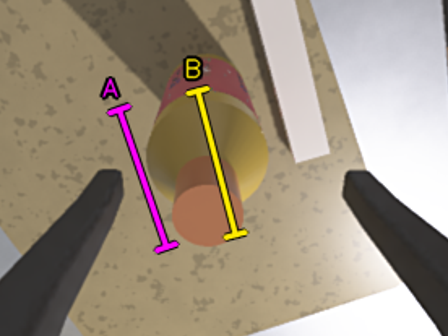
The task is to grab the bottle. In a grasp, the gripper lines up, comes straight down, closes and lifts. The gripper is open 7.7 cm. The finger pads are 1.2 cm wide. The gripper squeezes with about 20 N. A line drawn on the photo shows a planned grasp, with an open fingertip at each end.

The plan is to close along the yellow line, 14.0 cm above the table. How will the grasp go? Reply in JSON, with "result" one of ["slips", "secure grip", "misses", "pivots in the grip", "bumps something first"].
{"result": "secure grip"}
